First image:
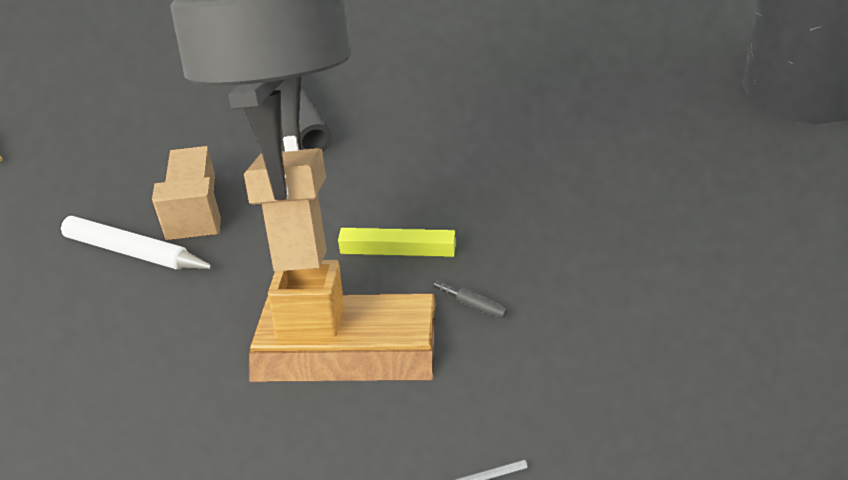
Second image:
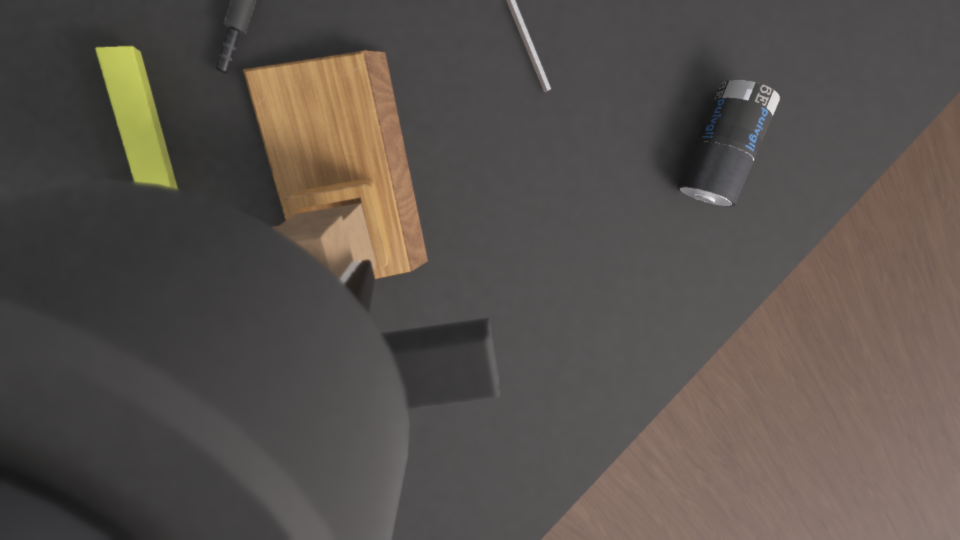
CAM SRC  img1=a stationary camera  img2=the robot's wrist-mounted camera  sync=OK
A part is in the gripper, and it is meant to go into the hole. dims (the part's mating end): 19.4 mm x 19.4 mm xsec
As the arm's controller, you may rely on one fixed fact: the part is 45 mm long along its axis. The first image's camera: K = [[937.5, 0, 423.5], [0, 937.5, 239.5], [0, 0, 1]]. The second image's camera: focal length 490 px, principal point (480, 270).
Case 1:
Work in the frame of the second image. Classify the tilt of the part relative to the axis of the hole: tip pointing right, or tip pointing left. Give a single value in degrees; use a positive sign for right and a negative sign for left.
9

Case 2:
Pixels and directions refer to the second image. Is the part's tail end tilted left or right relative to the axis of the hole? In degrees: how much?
left, 9°

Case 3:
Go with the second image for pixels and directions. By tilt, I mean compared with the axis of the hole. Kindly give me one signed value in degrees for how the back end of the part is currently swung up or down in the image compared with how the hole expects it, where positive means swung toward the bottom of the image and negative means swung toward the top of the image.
+5°

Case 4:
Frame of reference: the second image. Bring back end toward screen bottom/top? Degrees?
Toward screen top, 5°

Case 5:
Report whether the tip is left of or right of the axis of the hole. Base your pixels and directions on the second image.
right

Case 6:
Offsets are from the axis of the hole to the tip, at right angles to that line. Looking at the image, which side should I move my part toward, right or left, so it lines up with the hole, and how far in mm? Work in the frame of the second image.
Left, 1 mm

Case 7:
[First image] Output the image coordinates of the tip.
(300, 260)

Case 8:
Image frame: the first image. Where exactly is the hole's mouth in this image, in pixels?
(304, 276)

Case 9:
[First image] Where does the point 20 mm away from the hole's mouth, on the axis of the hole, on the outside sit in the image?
(298, 236)

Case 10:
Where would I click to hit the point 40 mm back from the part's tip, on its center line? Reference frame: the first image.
(285, 171)

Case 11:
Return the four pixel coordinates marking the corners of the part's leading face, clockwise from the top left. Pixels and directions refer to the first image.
(283, 254), (326, 250), (319, 267), (273, 271)

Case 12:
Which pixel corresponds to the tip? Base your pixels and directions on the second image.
(337, 239)

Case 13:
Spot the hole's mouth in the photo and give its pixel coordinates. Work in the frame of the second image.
(336, 234)

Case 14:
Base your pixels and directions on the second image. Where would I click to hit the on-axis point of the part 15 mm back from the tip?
(322, 256)

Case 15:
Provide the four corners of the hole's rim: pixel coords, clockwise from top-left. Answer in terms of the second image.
(296, 209), (360, 197), (374, 257), (313, 270)

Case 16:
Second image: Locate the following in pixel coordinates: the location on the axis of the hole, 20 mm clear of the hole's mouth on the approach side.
(327, 248)

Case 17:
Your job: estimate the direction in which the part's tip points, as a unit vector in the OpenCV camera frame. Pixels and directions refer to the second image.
[0.00, -0.36, 0.93]

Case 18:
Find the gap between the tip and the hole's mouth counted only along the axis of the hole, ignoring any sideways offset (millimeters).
9 mm

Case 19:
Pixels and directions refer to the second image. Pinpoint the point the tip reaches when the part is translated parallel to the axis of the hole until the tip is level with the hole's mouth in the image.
(340, 233)

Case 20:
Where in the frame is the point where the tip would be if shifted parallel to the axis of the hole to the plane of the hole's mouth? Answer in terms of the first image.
(303, 278)
